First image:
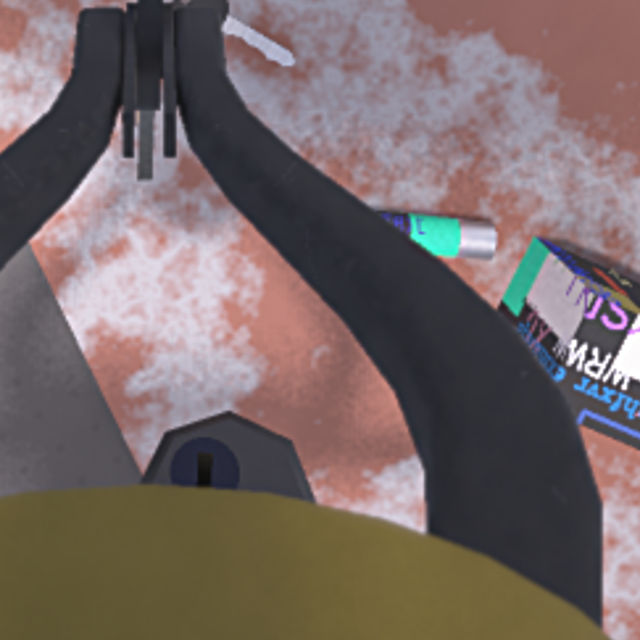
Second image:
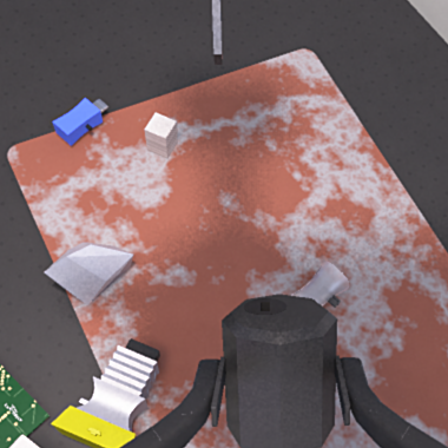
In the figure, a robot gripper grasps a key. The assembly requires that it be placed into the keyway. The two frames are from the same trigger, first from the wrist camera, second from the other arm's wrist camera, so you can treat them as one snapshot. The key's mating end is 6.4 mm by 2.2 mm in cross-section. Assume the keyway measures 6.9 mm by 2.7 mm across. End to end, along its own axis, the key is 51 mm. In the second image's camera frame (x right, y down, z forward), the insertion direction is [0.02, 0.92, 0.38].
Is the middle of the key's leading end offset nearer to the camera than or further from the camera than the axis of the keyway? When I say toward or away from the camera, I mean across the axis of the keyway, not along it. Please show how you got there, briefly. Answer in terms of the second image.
The second image: leading end at (218, 64), keyway at (265, 306)
The first image: leading end at (144, 169), keyway at (204, 472)
Let g be the gap along the axis, d the offset away from the second image's camera, and s the offset to the right in the second image
s ≈ -11.0 mm
In the second image it looks 68.4 mm out along the axis: 0.92 g + 0.38 d + 0.01 s = 68.4
In the first image it looks 41.8 mm out along the axis: 0.31 g + 0.94 d + 0.11 s = 41.8
Solving: g = 64.3 mm, d = 24.5 mm
So: Further
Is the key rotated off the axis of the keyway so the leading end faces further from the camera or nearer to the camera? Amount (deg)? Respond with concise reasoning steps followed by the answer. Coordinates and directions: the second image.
If it were straight, the key would be seen about 88° from end-on
It's seen about 85° from end-on
Its rear end leans 88 - 85 = 3° nearer to the camera, so its leading end points further from the camera
So: Further, 3 degrees
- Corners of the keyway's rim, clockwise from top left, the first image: (198, 452), (213, 453), (211, 492), (196, 491)
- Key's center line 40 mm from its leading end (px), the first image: (149, 31)
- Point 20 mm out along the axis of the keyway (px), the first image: (208, 432)
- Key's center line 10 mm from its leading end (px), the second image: (217, 25)
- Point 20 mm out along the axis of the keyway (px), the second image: (263, 239)
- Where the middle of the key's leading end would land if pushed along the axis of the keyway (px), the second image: (228, 278)
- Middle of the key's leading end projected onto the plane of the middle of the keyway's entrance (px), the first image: (144, 340)
